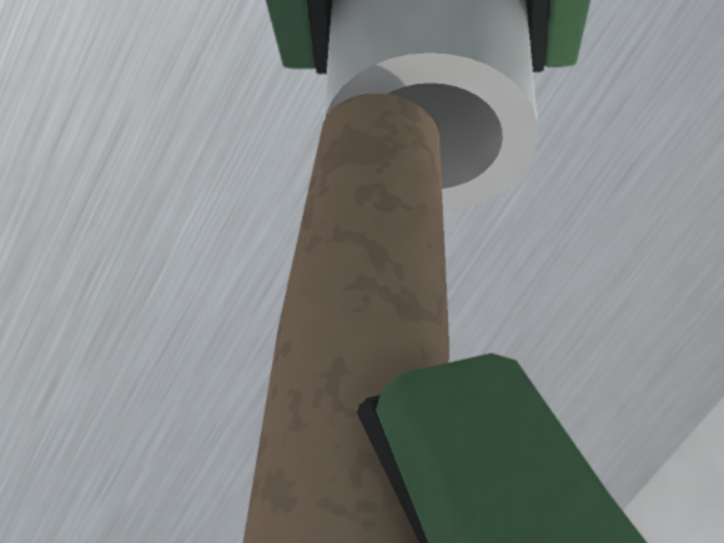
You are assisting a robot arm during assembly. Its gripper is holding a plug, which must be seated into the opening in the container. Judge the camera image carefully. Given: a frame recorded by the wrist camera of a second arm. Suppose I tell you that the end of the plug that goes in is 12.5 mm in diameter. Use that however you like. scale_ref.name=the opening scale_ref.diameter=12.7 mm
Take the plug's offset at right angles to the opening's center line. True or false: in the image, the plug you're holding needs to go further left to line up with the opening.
False

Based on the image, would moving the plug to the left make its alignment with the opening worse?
Yes

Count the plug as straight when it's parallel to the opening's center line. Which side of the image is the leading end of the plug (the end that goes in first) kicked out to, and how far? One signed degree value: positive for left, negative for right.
-2°

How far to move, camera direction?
3 mm away from the camera.

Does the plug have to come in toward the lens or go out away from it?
out

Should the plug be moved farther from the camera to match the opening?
Yes
